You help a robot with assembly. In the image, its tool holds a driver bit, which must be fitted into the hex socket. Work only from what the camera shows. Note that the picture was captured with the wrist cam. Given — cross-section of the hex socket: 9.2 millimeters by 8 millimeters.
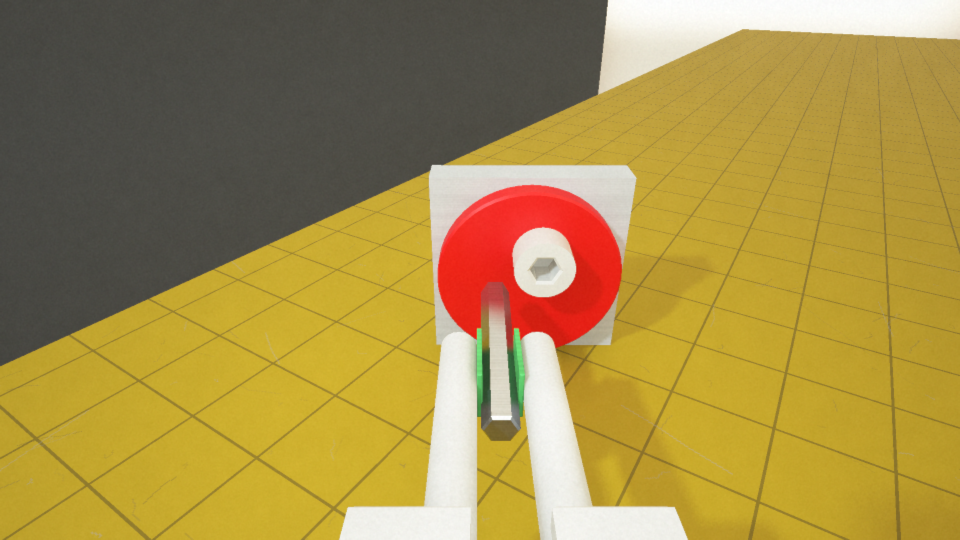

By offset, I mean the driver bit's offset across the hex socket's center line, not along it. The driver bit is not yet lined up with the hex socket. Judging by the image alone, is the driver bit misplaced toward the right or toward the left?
Toward the left
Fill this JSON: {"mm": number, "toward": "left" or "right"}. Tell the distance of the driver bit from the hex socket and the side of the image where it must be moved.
{"mm": 16.0, "toward": "right"}
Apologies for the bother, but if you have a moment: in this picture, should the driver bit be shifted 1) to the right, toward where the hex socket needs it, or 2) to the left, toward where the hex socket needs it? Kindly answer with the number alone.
1
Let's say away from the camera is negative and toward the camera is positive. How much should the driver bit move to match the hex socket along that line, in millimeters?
+4.3 mm
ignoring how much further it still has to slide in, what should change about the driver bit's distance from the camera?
make it closer
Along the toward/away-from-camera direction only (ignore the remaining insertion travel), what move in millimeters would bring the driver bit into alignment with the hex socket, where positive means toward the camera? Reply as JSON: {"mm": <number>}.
{"mm": 4.3}
